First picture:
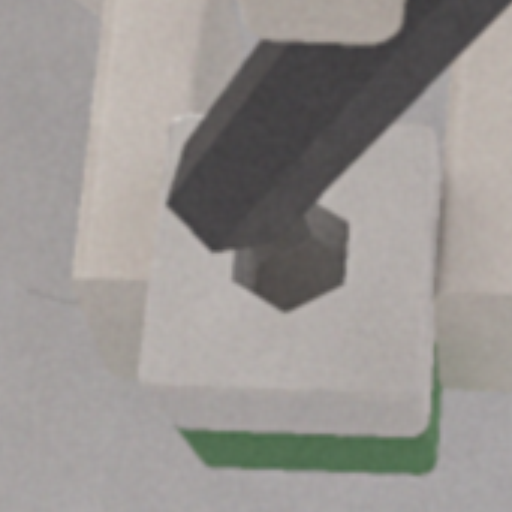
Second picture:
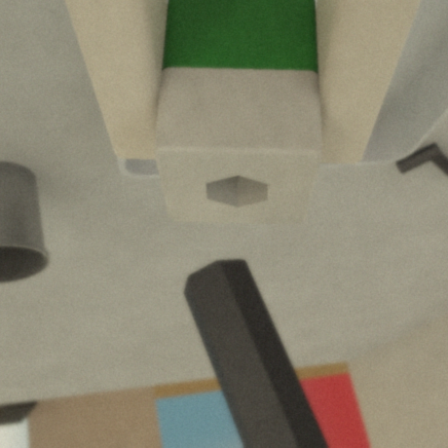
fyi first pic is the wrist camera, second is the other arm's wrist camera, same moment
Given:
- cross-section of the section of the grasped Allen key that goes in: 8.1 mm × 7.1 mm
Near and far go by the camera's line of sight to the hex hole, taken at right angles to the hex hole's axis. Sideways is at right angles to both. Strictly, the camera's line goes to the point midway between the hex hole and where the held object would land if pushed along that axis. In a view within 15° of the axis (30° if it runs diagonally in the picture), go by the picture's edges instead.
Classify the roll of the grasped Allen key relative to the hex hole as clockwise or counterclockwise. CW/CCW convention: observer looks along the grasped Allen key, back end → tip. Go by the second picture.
Clockwise

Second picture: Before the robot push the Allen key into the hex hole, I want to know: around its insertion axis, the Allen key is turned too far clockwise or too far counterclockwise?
Too far clockwise
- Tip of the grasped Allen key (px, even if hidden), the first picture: [227, 195]
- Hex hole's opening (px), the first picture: [290, 251]
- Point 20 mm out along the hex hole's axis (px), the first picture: [248, 138]
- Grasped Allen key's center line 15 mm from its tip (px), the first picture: [301, 109]
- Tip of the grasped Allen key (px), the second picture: [212, 272]
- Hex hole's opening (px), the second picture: [237, 192]
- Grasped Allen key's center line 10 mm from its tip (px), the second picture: [247, 355]
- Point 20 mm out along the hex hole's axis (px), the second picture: [233, 360]
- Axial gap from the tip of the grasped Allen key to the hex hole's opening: 10 mm
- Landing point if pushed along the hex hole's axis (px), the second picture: [215, 191]
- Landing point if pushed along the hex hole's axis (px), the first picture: [251, 249]
